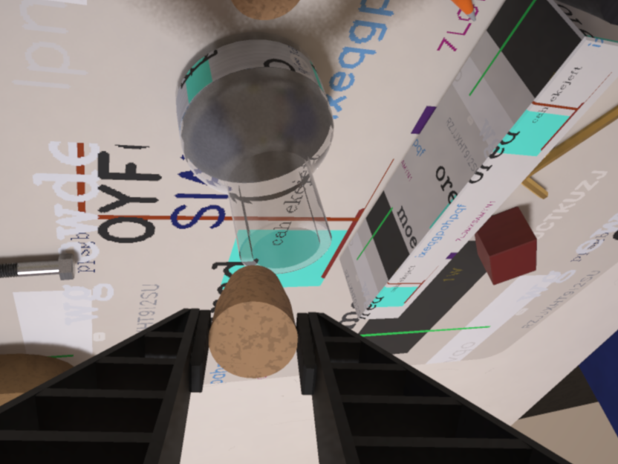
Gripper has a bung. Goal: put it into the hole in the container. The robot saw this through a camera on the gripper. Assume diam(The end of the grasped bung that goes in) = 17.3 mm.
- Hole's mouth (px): [286, 248]
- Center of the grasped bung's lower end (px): [254, 289]
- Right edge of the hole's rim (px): [320, 241]
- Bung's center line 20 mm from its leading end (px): [253, 334]
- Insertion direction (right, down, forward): [-0.20, -0.79, 0.57]
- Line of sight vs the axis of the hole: 56.7°
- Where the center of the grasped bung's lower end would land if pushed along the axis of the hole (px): [246, 251]
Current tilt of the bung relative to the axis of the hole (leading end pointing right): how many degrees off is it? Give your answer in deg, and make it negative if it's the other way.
4.1
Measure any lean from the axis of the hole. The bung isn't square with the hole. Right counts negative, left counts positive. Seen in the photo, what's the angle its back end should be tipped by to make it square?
-4.1°
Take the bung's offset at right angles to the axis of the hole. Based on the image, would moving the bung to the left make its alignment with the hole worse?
Yes
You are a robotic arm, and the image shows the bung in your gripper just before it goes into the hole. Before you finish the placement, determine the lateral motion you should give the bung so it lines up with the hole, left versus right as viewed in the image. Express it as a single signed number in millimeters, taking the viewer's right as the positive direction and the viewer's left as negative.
+10.1 mm
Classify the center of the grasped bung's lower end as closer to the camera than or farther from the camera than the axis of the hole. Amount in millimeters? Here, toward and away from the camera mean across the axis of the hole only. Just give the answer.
Closer, 3.1 mm
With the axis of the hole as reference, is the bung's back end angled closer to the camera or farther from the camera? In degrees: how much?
Closer, 33.4°
